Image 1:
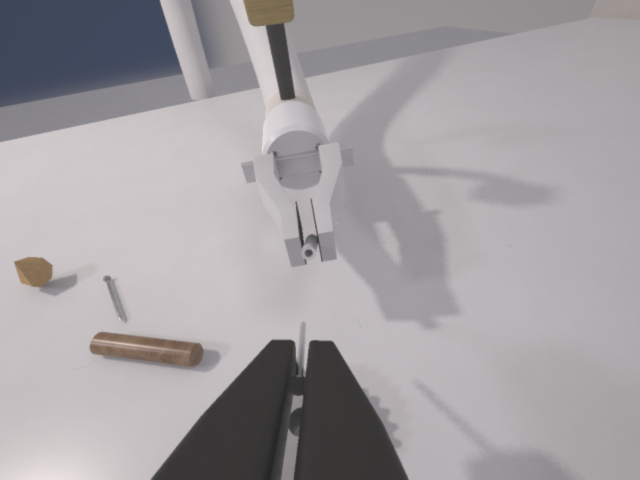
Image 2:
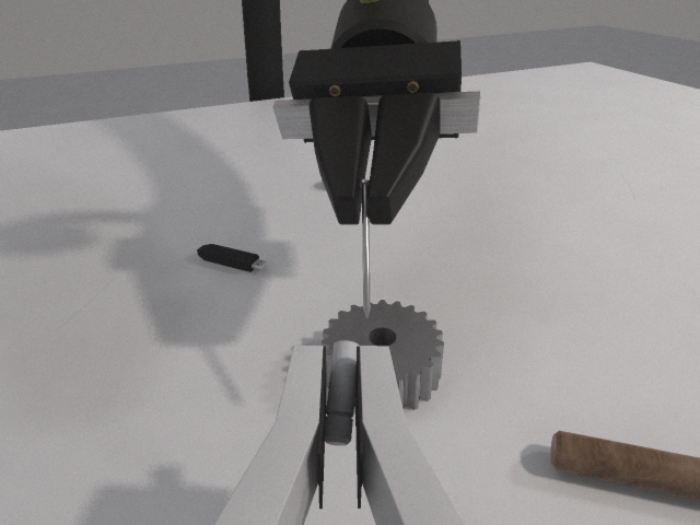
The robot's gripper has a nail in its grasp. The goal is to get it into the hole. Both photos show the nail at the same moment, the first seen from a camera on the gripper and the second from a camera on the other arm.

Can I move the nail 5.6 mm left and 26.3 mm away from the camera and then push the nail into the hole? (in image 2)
No. That move goes the wrong way. Swing the nail's back end 5.7° right and 9.4° away from the camera, pivoting on its tip. Shift the nail 5.6 mm left and 26.3 mm toward the camera. Then push it straight in.
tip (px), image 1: x=303, y=321
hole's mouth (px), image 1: x=308, y=253
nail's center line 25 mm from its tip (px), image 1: x=301, y=344
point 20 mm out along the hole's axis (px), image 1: x=305, y=266
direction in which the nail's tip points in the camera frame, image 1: [-0.03, -0.07, 1.00]
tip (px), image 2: x=367, y=318
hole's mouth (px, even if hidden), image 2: x=346, y=345
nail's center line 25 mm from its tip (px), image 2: x=366, y=252
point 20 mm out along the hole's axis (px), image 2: x=353, y=284
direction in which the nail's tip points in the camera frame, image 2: [0.01, 0.94, -0.35]
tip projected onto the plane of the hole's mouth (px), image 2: x=362, y=374
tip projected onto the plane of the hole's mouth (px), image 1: x=307, y=301
